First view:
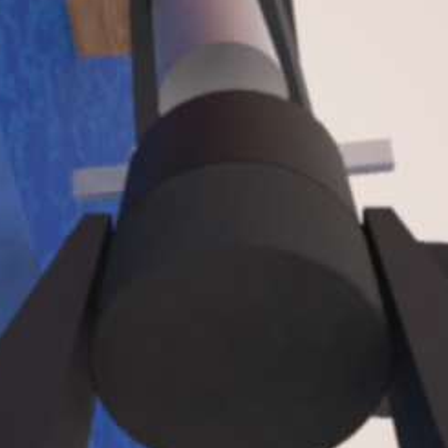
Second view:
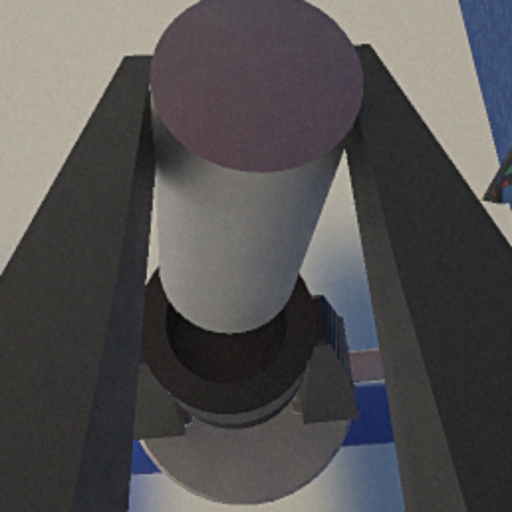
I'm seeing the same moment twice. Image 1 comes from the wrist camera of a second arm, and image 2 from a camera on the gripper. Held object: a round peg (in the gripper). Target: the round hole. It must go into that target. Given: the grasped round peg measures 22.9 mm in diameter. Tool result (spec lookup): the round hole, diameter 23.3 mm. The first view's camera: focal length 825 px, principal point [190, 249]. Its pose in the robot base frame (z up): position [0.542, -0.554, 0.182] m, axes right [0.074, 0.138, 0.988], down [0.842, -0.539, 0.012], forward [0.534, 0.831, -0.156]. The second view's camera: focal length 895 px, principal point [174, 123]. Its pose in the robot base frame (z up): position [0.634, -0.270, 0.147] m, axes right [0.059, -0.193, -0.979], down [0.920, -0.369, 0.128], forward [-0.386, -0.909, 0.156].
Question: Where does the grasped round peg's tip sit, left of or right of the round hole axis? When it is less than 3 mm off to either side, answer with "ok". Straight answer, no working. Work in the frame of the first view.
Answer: ok

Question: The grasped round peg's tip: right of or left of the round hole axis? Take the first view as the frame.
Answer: left

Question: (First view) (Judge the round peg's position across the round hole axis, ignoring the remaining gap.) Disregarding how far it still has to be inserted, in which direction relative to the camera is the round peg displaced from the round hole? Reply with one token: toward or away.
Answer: toward

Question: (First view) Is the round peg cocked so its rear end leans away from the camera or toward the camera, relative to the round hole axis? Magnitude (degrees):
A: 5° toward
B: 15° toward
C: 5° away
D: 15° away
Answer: A
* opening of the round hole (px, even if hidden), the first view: [235, 194]
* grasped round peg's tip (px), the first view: [223, 102]
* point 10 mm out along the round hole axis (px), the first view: [235, 164]
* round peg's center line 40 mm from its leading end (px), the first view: [205, 15]
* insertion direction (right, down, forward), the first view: [-0.04, 0.54, -0.84]
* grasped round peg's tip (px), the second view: [227, 265]
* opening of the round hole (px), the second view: [225, 321]
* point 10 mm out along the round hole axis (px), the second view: [223, 311]
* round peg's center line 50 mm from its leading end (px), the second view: [249, 124]
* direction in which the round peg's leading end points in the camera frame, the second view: [0.00, 0.47, 0.88]
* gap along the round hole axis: 25 mm
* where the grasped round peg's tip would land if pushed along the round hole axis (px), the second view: [232, 296]
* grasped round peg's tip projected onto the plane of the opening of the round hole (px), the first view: [223, 167]

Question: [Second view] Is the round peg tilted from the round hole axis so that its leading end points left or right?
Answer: left

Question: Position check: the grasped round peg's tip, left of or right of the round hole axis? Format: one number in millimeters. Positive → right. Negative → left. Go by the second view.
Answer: 1
